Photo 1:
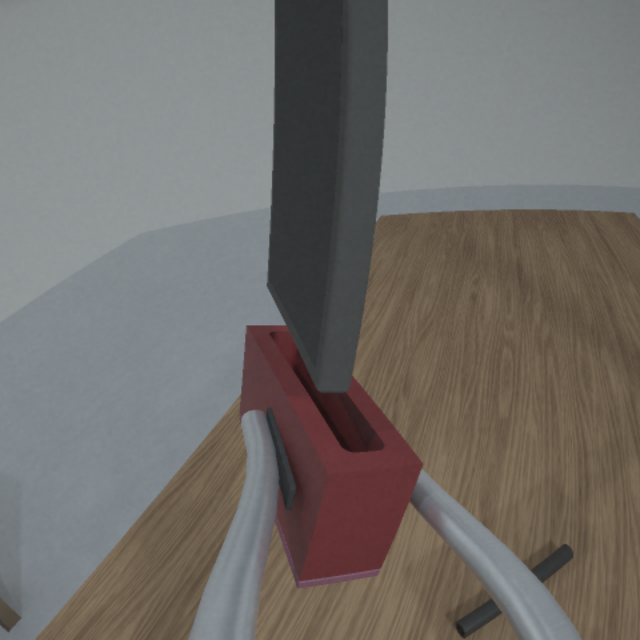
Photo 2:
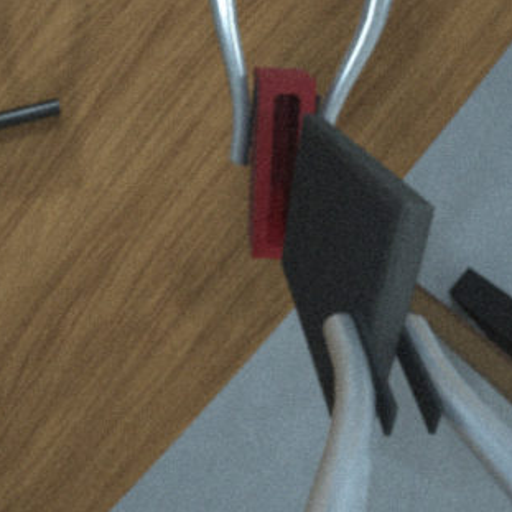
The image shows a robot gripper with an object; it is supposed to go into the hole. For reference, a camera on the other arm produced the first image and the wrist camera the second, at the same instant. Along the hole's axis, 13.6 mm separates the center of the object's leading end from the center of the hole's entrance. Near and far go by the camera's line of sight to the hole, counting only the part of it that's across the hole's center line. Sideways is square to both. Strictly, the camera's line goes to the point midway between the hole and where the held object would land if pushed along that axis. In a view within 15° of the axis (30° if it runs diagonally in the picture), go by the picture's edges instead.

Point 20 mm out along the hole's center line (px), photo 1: (326, 314)

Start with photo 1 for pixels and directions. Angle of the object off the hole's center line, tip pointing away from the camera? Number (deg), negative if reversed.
3
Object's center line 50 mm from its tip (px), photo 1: (313, 151)

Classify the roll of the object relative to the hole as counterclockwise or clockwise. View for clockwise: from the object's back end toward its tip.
Clockwise

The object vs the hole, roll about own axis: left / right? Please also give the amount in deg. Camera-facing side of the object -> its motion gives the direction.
Left, 5 degrees
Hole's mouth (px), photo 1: (316, 378)
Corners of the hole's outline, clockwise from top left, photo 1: (267, 331), (298, 331), (388, 449), (345, 453)

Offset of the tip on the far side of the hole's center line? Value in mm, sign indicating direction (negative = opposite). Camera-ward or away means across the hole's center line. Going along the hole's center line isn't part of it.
1.1
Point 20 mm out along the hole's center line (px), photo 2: (288, 188)
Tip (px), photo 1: (299, 330)

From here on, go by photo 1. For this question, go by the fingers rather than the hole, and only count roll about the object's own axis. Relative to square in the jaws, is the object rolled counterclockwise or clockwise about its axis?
Clockwise
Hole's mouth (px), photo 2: (283, 173)
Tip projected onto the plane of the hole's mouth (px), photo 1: (294, 373)
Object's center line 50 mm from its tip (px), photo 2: (323, 232)
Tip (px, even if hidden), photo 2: (300, 191)
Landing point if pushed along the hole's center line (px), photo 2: (295, 181)

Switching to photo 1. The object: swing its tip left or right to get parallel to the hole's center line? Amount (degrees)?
Left, 1 degree

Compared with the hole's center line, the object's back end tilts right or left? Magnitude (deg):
Left, 1 degree
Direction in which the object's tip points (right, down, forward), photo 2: [-0.01, -0.45, 0.89]

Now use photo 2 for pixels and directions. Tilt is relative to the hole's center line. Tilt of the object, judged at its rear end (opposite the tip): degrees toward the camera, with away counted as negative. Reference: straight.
2°

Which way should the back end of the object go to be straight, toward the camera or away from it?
Away from the camera, by 2°.
